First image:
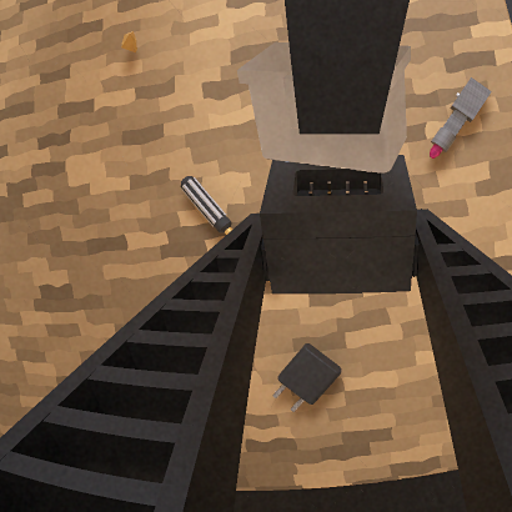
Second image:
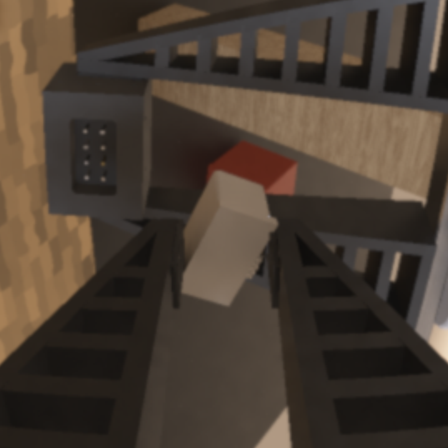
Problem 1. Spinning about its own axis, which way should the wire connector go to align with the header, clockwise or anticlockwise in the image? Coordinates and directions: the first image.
It should go anticlockwise.

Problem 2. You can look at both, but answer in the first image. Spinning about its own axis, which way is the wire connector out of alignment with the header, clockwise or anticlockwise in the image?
It's out clockwise.

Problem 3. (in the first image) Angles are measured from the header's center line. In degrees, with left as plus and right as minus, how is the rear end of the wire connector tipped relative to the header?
+4.4°

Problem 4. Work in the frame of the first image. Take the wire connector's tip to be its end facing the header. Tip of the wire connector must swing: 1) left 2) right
1

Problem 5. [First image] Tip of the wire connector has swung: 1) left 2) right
2

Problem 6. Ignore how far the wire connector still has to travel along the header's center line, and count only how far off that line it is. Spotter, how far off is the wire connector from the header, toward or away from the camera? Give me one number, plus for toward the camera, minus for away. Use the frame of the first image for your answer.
+30.0 mm

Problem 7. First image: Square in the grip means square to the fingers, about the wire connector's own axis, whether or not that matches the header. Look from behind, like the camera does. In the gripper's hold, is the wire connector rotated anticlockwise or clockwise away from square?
It's rotated clockwise by 24.7 degrees.

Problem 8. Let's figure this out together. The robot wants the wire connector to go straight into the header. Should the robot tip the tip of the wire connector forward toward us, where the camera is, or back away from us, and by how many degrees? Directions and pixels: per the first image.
Forward toward us, 2.8 degrees.
